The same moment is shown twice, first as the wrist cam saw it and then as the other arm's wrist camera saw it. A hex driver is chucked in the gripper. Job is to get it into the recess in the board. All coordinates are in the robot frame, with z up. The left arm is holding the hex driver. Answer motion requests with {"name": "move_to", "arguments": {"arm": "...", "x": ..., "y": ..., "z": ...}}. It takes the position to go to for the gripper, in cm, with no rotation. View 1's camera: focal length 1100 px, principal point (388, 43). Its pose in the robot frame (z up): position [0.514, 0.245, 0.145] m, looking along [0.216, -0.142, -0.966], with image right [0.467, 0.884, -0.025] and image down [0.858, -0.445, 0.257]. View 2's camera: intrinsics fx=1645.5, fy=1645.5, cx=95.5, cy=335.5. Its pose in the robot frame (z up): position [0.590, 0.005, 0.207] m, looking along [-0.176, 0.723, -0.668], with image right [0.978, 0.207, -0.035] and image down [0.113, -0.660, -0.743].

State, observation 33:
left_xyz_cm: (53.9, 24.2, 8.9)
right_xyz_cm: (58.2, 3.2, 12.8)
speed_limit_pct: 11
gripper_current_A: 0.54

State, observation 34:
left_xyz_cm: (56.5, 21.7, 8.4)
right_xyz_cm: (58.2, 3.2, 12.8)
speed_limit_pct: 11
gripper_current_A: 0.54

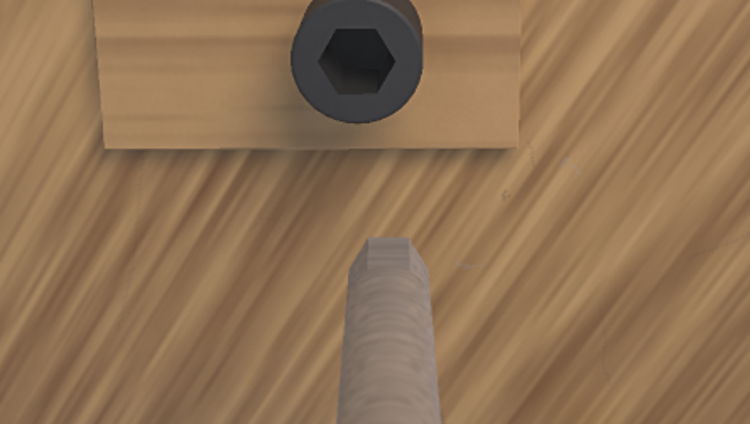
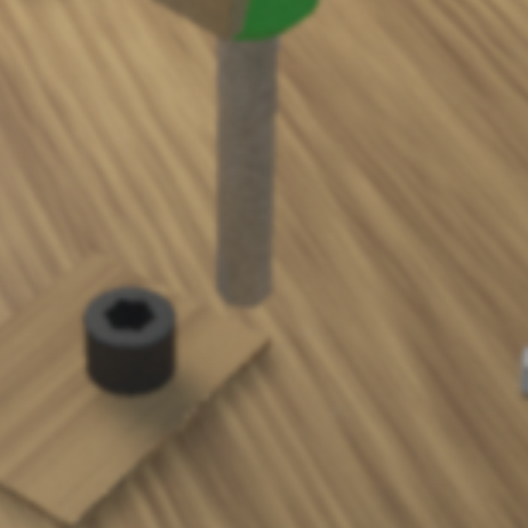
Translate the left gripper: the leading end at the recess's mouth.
{"name": "move_to", "arguments": {"arm": "left", "x": 54.4, "y": 22.3, "z": 7.1}}
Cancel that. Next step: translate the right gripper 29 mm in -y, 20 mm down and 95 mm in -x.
{"name": "move_to", "arguments": {"arm": "right", "x": 48.7, "y": 0.3, "z": 10.8}}
